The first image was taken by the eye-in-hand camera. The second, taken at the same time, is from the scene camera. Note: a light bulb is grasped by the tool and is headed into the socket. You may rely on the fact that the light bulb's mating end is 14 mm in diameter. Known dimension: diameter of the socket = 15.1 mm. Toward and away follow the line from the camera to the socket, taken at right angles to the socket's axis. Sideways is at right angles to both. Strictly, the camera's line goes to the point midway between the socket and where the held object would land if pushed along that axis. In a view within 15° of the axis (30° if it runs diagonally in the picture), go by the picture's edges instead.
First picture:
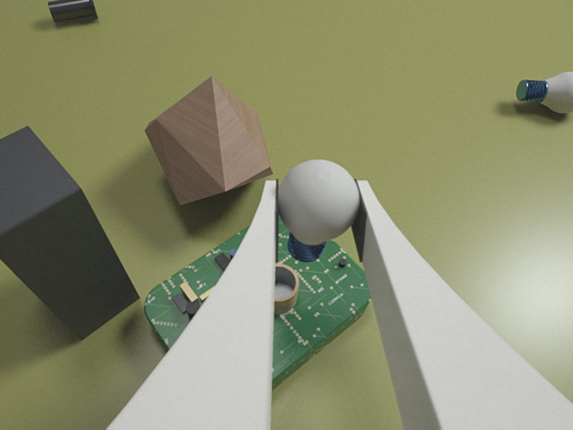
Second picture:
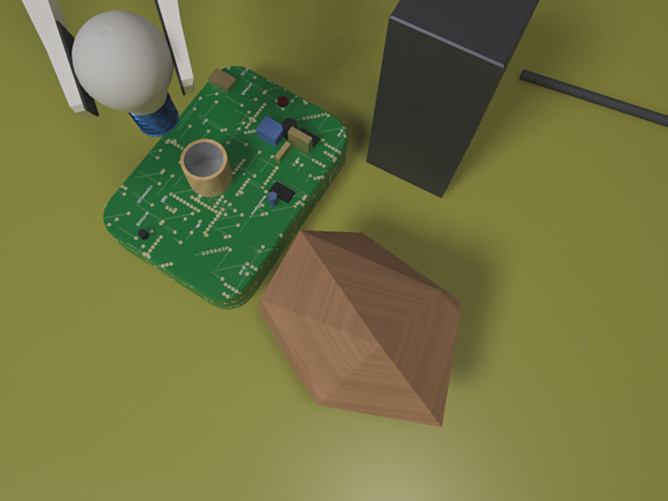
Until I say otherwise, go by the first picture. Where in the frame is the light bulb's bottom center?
[305, 247]

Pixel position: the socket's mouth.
[278, 282]

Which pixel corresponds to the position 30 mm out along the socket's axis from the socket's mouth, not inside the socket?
[281, 248]

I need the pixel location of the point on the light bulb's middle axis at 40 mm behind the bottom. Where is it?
[322, 182]

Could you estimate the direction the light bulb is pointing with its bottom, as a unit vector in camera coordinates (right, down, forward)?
[-0.10, 0.55, 0.83]

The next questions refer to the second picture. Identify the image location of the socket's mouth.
[203, 159]

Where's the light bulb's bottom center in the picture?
[158, 119]

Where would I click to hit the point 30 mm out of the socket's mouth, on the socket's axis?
[186, 115]

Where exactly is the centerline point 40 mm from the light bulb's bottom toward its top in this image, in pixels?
[110, 38]

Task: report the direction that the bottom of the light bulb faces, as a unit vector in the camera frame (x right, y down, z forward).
[0.02, 0.31, 0.95]

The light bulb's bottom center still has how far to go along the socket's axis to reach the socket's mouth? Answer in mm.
32 mm

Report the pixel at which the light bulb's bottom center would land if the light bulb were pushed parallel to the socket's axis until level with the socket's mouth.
[180, 165]

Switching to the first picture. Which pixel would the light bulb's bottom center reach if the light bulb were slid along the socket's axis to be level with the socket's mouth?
[299, 283]

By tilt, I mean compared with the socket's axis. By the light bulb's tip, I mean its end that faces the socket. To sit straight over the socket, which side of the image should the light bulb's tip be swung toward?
Right

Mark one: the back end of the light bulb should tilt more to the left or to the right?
left

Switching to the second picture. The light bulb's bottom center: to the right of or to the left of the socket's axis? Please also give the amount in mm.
Left, 9 mm

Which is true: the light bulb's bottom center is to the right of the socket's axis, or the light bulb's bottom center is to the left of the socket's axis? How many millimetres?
Left, 9 mm
